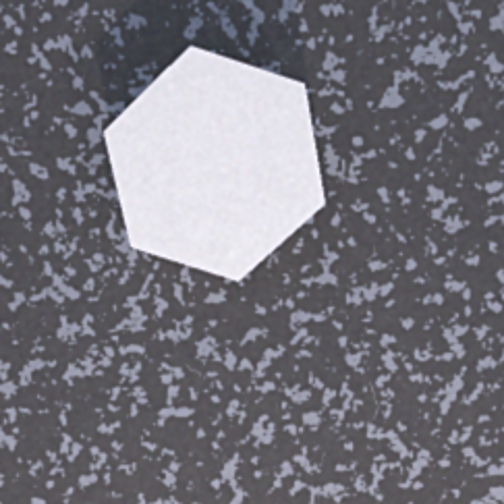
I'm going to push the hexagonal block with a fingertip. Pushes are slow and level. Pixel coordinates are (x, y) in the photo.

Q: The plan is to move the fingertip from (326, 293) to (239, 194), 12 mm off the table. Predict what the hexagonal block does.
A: It slides along with almost no turn.
